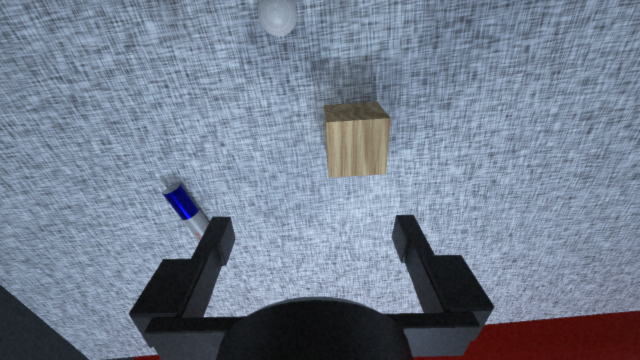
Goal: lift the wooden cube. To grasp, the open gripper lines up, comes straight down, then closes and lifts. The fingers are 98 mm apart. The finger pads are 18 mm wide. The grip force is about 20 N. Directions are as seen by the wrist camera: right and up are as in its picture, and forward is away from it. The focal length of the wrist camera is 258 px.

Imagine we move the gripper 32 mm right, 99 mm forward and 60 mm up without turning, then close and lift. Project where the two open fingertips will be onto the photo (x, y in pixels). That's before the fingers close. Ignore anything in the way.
[299, 148] and [397, 148]

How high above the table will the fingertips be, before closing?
16 mm

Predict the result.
It's held firmly, and lifts cleanly.

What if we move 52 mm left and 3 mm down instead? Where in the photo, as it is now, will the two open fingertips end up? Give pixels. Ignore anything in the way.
[148, 233] and [309, 231]

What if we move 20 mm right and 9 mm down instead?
[266, 242] and [425, 240]
